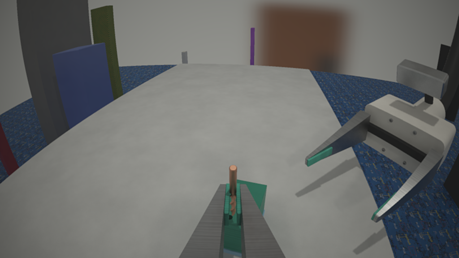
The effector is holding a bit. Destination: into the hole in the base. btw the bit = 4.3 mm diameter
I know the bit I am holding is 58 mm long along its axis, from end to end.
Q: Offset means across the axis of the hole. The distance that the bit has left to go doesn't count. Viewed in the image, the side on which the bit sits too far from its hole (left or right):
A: Right
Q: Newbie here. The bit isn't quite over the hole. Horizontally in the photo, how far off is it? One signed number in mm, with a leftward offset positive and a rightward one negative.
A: -2.5 mm
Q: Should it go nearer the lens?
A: No
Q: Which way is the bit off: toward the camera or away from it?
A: Toward the camera, 3.1 mm.
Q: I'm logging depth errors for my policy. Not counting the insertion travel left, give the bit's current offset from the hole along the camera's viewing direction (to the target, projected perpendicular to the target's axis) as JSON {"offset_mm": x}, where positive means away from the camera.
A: {"offset_mm": -3.1}
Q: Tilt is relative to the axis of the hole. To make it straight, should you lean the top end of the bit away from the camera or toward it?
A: away
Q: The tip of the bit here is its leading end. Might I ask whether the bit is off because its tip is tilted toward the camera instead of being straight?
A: No
